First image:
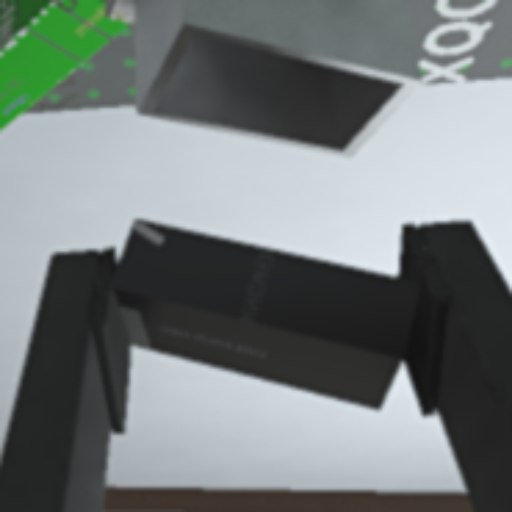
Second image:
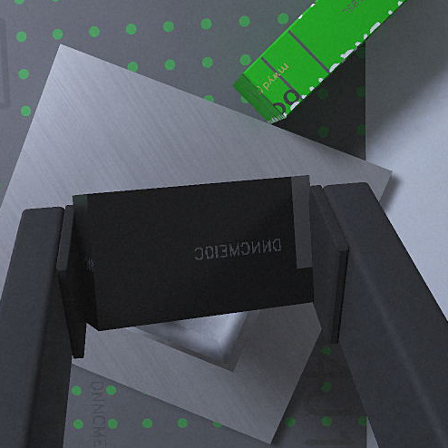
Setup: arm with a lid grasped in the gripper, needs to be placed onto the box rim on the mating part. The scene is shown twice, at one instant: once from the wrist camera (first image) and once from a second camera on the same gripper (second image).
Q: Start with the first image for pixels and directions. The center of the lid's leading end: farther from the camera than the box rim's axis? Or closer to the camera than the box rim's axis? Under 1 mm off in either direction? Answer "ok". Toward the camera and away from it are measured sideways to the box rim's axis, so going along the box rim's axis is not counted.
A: Farther
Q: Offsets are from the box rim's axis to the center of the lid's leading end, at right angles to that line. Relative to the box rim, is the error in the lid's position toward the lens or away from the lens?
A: Away from the lens
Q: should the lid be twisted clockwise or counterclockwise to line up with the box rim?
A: clockwise
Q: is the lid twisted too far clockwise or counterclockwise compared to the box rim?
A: counterclockwise
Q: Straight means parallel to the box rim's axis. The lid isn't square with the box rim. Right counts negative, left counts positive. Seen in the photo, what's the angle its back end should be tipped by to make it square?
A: -20°
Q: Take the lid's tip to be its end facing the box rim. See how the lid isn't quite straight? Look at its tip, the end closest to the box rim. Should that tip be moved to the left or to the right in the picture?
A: Left
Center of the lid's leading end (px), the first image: (270, 282)
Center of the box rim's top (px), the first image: (276, 98)
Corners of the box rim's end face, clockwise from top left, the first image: (183, 23), (423, 81), (351, 158), (136, 114)
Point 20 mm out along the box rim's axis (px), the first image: (289, 205)
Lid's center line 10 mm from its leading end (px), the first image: (254, 337)
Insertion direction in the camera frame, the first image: [-0.02, -0.89, 0.45]
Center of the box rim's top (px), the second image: (172, 302)
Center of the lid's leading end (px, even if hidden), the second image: (182, 246)
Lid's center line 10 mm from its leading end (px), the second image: (202, 249)
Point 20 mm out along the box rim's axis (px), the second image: (173, 321)
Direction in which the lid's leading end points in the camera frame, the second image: [-0.24, -0.05, 0.97]
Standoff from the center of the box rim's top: 24.2 mm
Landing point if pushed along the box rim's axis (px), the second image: (179, 235)
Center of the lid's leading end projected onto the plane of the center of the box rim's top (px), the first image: (258, 160)
